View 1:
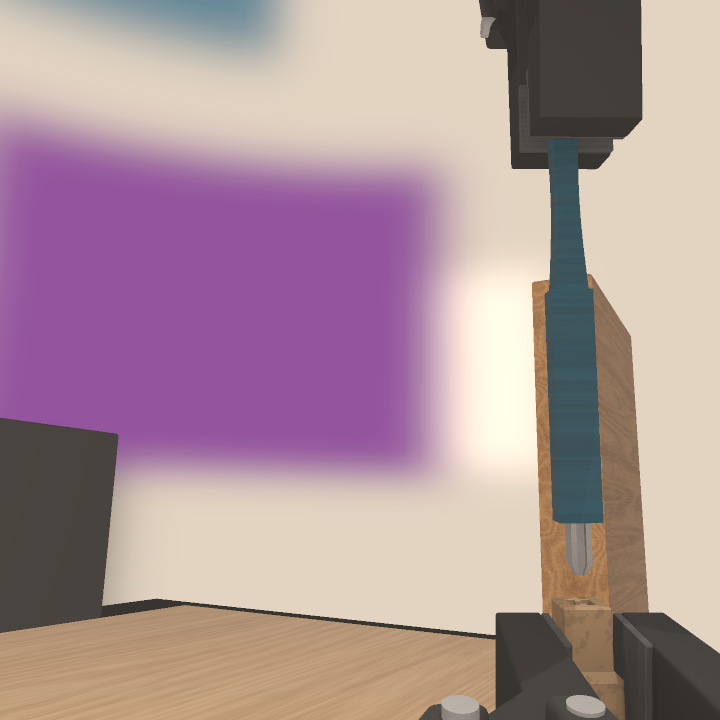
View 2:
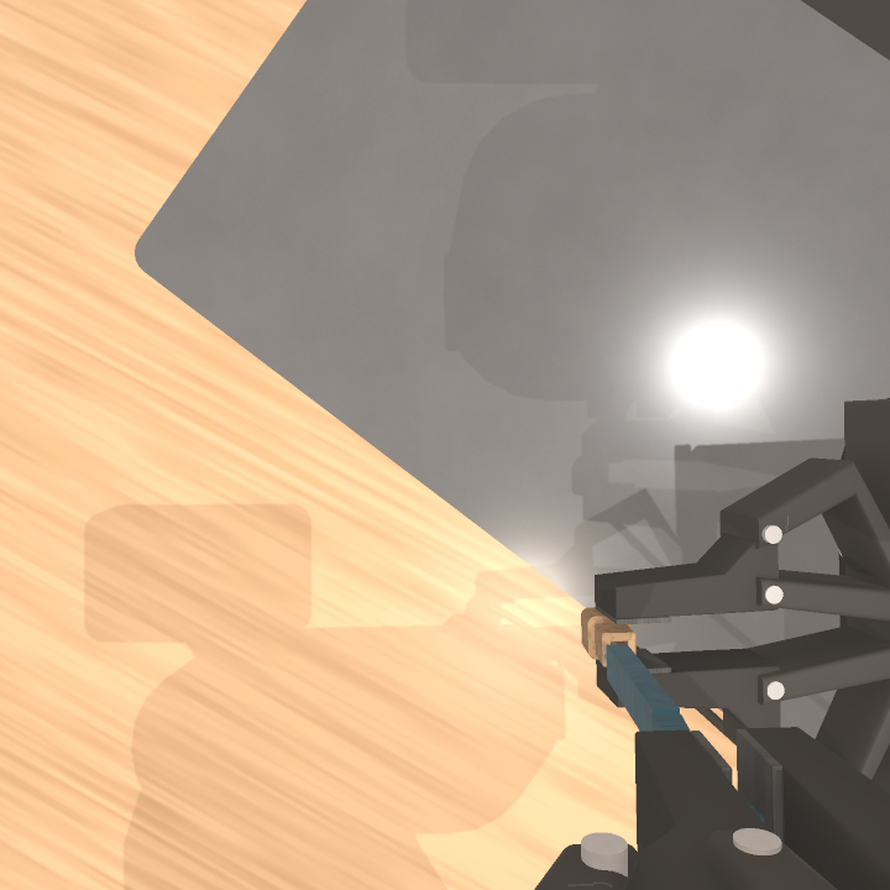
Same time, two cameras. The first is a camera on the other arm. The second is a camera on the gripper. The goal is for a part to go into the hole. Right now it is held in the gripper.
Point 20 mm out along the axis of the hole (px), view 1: (576, 487)
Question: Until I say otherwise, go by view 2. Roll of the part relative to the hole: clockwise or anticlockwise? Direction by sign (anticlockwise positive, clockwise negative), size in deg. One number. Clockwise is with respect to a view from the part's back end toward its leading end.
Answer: 0.0
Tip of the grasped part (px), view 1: (579, 574)
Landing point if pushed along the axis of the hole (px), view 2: (605, 645)
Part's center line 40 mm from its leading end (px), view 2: (649, 706)
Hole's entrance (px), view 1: (580, 601)
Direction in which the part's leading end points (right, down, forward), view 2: [0.00, -0.03, 1.00]
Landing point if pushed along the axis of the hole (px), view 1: (580, 597)
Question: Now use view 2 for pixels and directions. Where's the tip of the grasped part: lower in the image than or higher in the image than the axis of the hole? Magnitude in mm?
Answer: Higher, 1.0 mm
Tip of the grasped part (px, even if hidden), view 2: (609, 650)
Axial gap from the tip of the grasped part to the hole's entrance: 4.0 mm
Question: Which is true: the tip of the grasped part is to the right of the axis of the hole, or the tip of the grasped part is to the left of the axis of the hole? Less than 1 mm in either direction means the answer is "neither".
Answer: Left
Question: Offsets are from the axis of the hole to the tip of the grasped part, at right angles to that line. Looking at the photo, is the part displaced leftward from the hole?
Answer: Yes
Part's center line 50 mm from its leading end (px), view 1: (568, 305)
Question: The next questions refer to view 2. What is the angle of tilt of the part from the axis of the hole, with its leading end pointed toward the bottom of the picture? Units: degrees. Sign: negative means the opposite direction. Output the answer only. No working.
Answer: -0.3
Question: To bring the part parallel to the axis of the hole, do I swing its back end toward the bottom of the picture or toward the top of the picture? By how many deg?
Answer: Up, 0.3°
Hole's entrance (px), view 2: (619, 650)
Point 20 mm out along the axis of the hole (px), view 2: (638, 674)
